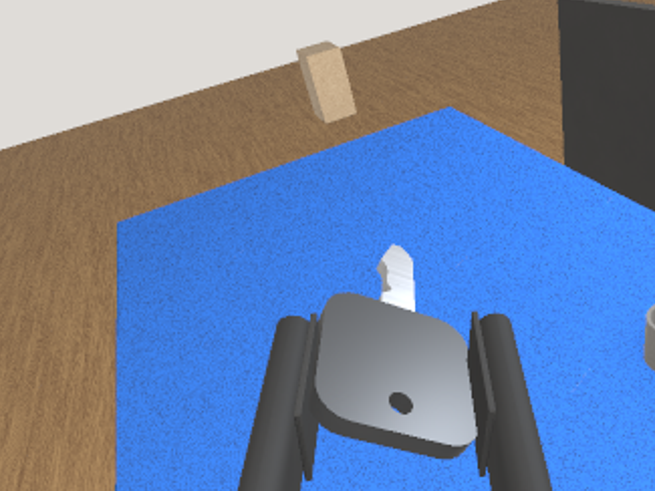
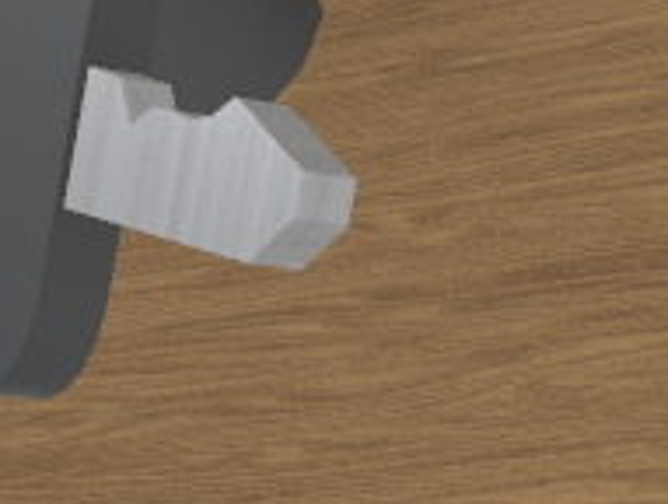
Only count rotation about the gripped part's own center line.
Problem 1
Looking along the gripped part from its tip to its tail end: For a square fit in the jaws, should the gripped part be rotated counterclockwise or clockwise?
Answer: clockwise
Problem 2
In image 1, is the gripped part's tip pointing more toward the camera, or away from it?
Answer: away
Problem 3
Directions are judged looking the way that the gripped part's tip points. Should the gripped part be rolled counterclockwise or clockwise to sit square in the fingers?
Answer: counterclockwise
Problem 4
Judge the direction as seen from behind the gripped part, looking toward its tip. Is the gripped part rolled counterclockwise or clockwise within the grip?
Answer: clockwise
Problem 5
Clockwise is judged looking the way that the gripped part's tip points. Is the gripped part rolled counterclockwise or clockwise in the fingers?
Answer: clockwise
